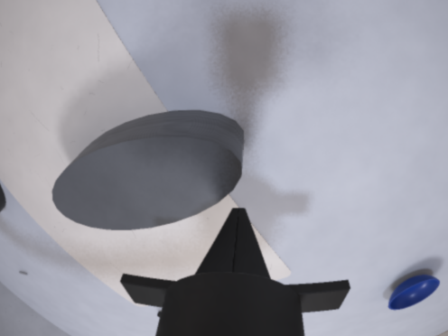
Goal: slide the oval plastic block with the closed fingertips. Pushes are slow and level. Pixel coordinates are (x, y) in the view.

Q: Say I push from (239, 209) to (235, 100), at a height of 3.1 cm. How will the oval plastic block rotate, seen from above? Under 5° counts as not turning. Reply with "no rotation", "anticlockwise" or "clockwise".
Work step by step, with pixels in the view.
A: In the view, it goes mostly up.
The center of mass is at (136, 175). Projected to the push's height, it's at (130, 184).
The push's line passes right of the center of mass.
Pushing up, right of the center of mass, turns it counterclockwise.
Answer: anticlockwise
